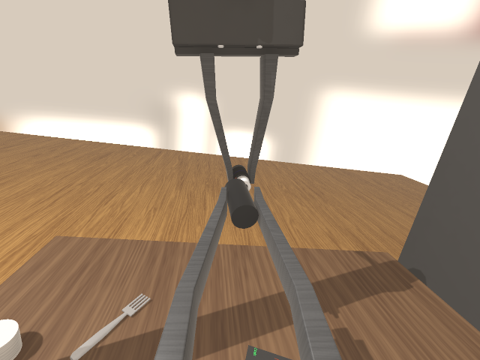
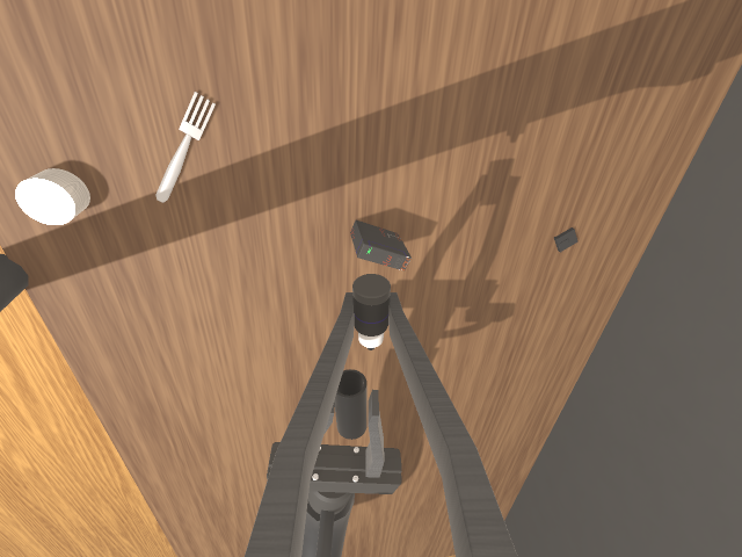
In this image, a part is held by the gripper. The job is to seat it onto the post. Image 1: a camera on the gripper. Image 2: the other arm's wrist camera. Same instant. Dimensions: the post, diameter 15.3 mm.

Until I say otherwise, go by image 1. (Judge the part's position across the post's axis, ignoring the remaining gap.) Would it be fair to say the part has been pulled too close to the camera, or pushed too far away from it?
pulled

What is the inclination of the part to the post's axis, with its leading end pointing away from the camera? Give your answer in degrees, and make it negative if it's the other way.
0

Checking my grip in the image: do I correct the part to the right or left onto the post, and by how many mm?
Right, 8.2 mm

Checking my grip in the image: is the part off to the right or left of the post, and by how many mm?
Left, 8.2 mm
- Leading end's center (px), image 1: (235, 188)
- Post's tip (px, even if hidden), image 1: (245, 190)
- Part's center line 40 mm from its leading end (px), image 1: (243, 212)
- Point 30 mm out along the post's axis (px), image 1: (251, 206)
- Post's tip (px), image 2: (370, 347)
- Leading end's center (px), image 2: (349, 383)
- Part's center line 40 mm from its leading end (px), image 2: (351, 420)
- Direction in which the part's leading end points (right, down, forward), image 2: [0.00, -0.78, -0.62]
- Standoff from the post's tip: 17.3 mm
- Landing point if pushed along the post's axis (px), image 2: (348, 364)
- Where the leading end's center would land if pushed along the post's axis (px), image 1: (232, 180)
